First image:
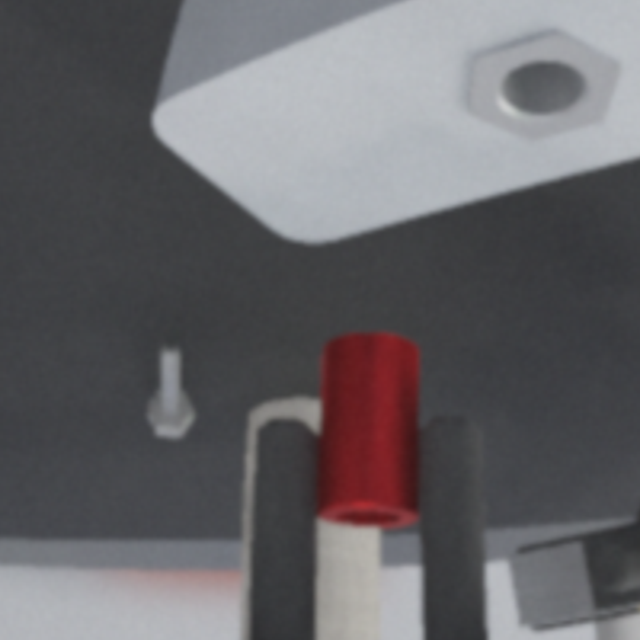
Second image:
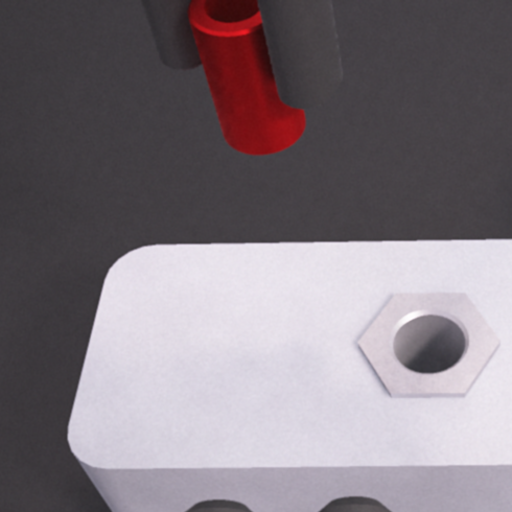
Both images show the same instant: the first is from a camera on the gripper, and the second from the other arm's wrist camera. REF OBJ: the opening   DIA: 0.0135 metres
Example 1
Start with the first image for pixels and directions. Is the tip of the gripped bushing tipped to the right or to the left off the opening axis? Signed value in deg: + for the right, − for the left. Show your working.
Tip at (371, 352)
20 mm back along its center line: (368, 499)
If it were straight, that would be at (368, 499)
The difference has a component of 0.7 px to the left
At about 7.94 px/mm, that's 0.7 / 7.94 = 0.1 mm
Its tail end leans asin(0.1 / 20) = 0° that way
=> 0
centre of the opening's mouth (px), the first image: (542, 92)
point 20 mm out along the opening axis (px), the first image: (551, 195)
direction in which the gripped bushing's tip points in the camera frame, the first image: [-0.04, -0.90, 0.43]
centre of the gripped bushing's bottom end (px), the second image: (264, 125)
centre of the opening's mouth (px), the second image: (429, 341)
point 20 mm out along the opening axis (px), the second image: (422, 271)
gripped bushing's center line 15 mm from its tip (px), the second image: (244, 47)
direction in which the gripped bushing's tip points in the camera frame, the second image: [0.03, 0.56, 0.83]
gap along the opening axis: 44.0 mm
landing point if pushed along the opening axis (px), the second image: (307, 300)
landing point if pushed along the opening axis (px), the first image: (381, 97)

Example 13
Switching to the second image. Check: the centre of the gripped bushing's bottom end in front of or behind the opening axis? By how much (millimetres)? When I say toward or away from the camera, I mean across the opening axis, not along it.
14.4 mm behind
